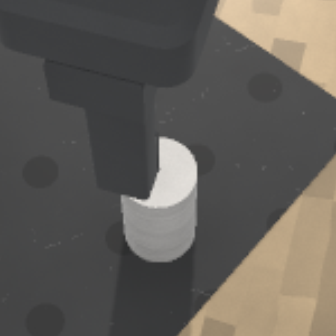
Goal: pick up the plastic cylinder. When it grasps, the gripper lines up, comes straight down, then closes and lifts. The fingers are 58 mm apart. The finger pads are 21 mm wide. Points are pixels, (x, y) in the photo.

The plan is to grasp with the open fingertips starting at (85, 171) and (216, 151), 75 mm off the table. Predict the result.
The fingers miss it, and close on air.
